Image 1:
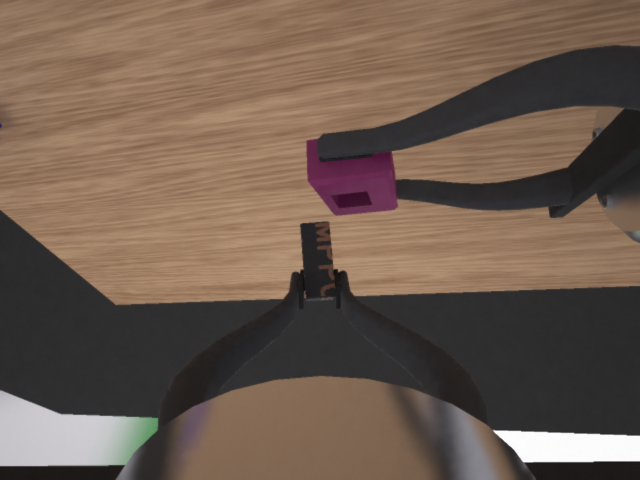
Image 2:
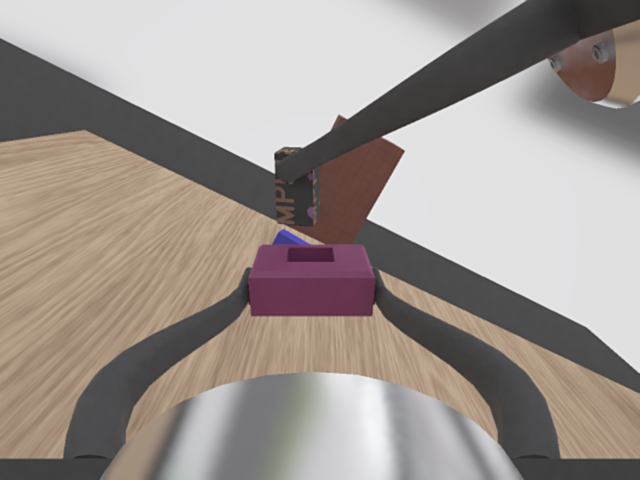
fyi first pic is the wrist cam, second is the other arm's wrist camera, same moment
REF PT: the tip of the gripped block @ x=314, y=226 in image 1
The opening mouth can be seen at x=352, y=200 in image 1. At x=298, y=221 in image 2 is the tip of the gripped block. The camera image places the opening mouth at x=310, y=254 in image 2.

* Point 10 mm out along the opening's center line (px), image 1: x=353, y=226
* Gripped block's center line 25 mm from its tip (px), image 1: x=320, y=291
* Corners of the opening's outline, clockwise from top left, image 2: x=288, y=247, x=332, y=247, x=334, y=261, x=286, y=261
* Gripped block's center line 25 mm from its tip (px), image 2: x=297, y=157
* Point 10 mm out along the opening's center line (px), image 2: x=310, y=228
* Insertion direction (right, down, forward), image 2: [0.00, 0.94, 0.35]
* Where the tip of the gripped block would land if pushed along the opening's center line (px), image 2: x=299, y=238
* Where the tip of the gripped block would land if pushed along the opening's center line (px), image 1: x=314, y=208
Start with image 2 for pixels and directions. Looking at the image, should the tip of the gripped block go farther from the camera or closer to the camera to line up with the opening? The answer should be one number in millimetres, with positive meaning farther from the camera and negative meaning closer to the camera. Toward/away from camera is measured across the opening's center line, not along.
-15.9
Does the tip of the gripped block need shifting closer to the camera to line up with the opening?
Yes
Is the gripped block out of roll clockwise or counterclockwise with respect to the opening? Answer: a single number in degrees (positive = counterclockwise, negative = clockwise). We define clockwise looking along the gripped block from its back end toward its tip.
-14
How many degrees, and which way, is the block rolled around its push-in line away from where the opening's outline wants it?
14° clockwise.
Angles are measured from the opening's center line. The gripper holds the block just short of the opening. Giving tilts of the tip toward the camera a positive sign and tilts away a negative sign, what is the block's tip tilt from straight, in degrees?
-3°
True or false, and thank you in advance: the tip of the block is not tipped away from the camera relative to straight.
False
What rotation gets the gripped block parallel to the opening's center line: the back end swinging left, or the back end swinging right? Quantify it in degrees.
0°
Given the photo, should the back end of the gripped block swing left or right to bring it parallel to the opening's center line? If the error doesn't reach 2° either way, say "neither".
neither
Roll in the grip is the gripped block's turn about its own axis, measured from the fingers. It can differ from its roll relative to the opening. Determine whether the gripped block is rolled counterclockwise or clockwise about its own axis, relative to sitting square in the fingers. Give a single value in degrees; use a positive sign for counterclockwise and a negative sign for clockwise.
-1
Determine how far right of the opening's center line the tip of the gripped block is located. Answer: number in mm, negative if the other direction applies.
-4.3
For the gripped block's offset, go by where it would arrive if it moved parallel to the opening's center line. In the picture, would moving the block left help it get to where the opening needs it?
No
